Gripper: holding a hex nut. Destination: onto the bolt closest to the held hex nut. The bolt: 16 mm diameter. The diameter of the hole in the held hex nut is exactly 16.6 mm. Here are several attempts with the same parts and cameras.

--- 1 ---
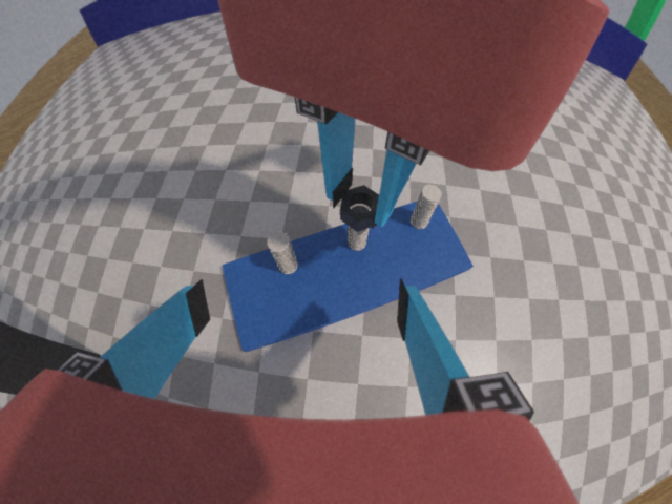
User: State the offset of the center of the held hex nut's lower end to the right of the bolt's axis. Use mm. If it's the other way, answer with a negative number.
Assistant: 0
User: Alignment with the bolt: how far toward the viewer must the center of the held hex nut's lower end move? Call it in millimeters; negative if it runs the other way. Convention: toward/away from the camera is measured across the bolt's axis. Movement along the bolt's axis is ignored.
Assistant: 0
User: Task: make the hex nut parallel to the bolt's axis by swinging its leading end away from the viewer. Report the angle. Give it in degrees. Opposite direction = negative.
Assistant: 0
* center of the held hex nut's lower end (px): (360, 213)
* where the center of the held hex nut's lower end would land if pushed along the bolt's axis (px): (360, 214)

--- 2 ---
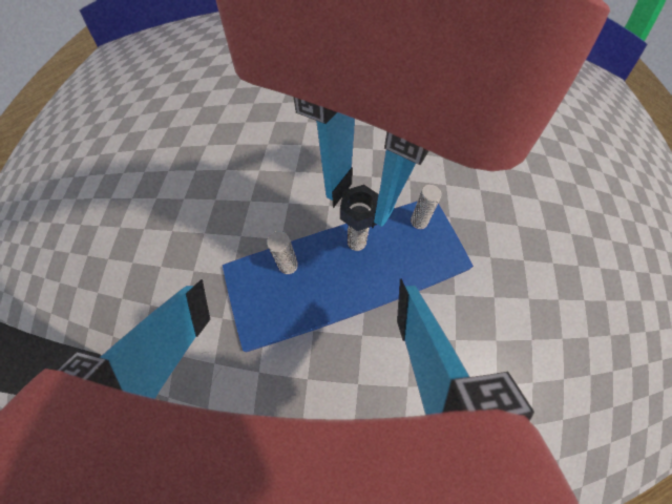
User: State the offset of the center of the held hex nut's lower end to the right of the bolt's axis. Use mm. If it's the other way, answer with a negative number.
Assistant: 0
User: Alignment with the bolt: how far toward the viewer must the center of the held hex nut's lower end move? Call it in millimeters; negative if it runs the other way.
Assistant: 0
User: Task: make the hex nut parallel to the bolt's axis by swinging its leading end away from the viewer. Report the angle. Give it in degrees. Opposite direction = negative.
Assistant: 0
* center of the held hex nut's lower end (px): (359, 213)
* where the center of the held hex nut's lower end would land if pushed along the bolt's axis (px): (359, 214)

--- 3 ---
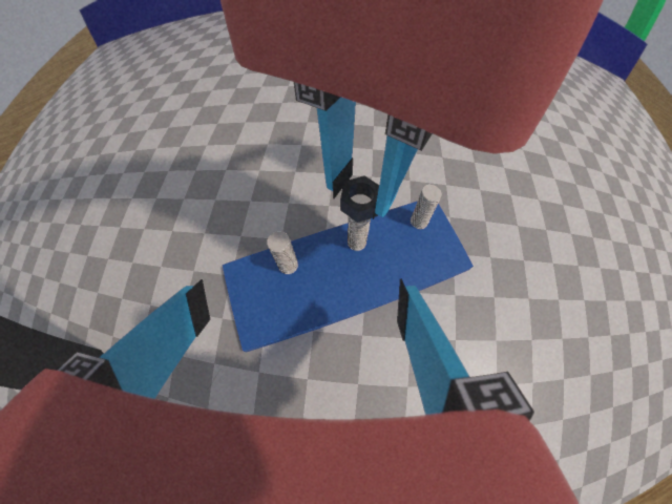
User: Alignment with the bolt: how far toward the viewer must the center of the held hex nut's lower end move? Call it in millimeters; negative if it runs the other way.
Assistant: 4
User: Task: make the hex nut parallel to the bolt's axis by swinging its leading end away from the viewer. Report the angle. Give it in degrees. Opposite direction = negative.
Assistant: 0
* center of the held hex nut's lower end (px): (360, 204)
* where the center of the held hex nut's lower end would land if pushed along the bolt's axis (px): (360, 209)

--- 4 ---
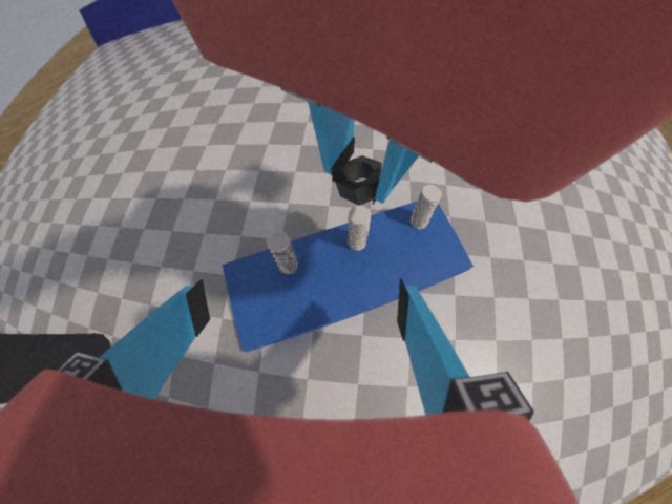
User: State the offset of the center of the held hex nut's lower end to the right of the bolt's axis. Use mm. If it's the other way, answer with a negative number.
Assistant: 0
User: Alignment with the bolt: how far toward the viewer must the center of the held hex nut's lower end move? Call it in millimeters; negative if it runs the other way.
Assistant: 0
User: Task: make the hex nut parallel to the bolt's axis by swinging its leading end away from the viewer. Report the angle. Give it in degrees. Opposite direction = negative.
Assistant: 7
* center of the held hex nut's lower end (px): (362, 187)
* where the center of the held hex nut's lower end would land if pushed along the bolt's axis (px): (359, 214)

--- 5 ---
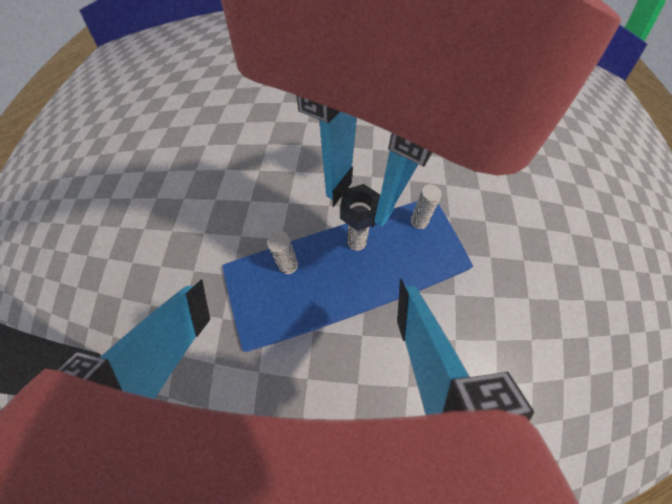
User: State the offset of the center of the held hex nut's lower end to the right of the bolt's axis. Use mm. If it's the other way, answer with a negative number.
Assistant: 0
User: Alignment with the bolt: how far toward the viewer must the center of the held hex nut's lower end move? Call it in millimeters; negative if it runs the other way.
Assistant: 0
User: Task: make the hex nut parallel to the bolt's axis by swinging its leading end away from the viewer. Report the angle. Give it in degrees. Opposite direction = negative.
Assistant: 0
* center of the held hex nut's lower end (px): (359, 212)
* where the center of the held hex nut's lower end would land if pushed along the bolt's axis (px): (359, 214)
